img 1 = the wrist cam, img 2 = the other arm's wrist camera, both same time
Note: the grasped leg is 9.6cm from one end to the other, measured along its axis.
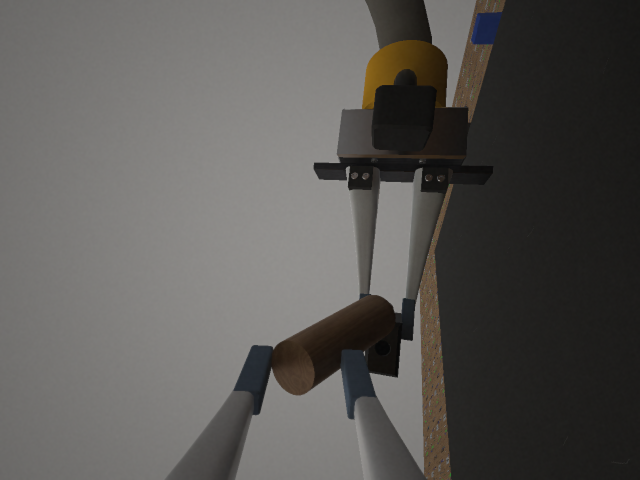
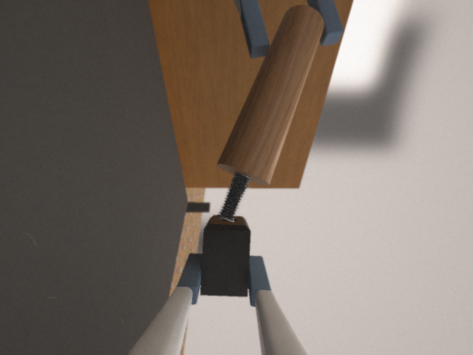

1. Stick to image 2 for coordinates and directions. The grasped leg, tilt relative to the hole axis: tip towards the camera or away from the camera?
Towards
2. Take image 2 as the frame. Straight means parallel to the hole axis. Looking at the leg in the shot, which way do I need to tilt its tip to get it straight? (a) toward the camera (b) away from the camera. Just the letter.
b
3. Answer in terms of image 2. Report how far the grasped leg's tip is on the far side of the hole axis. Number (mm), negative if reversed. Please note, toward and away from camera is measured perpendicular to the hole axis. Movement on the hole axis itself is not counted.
-26.4
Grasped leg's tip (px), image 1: [387, 308]
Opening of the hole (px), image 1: [382, 348]
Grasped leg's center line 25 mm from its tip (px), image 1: [371, 318]
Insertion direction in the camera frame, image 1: [0.23, 0.02, 0.97]
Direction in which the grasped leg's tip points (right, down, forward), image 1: [0.54, -0.04, 0.84]
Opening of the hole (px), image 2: [227, 219]
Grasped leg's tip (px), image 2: [225, 218]
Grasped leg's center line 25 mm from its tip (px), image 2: [247, 164]
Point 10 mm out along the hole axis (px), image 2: [228, 200]
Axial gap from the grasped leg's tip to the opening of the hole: 4.4 mm
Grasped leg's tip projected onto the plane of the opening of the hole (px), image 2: [224, 229]
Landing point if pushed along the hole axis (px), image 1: [387, 306]
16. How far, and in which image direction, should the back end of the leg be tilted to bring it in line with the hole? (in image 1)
19° to the right
